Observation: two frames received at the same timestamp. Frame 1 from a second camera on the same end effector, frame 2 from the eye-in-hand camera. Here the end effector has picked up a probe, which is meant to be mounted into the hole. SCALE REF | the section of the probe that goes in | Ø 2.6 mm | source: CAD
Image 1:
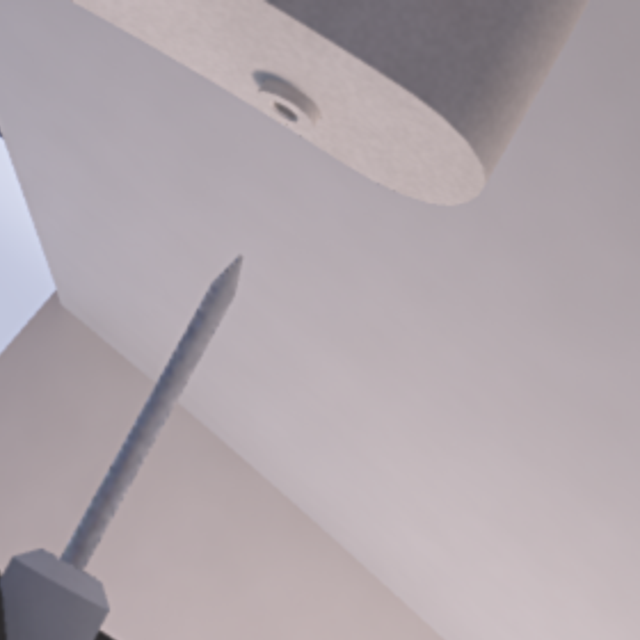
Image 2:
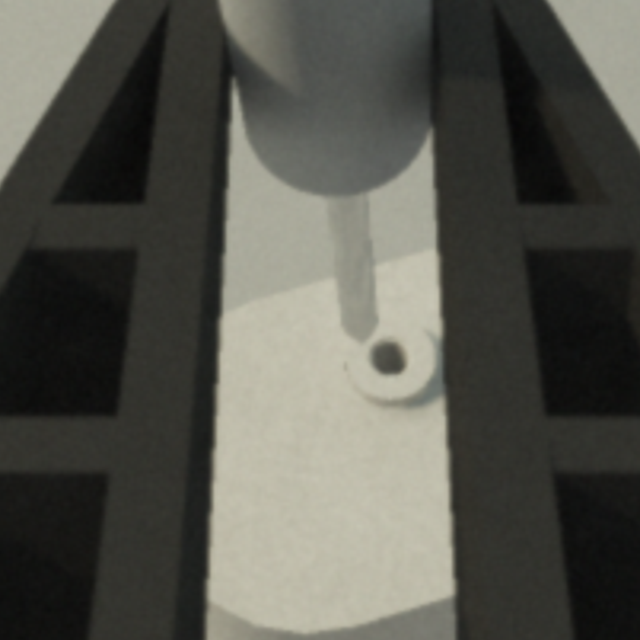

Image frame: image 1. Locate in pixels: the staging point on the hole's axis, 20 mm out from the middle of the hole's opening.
(185,268)
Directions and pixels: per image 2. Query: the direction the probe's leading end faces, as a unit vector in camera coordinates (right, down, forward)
[0.05, 0.49, 0.87]
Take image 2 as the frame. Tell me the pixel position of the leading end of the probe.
(361,341)
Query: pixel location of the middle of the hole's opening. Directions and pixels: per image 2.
(390,357)
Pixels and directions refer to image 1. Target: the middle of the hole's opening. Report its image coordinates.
(284,111)
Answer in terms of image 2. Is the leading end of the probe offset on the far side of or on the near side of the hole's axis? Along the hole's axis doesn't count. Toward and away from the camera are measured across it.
near side
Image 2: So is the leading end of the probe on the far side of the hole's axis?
no
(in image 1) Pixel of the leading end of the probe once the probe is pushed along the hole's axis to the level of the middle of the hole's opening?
(327,118)
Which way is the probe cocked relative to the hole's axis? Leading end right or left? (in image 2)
right
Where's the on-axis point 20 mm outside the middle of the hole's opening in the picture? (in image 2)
(392,241)
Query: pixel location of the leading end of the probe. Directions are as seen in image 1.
(241,255)
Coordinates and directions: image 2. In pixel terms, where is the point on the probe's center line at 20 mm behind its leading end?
(349,226)
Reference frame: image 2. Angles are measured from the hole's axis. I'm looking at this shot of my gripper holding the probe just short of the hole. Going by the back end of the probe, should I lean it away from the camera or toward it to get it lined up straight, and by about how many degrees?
Away from the camera, 4°
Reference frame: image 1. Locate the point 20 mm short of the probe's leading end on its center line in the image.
(143,433)
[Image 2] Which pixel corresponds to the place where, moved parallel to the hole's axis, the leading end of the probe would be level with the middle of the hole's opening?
(362,433)
